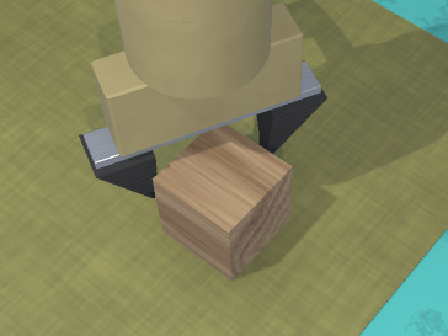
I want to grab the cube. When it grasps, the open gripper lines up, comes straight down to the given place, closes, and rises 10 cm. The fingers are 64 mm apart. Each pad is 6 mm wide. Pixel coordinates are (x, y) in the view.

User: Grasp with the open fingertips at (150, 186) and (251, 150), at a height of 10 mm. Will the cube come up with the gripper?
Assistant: No
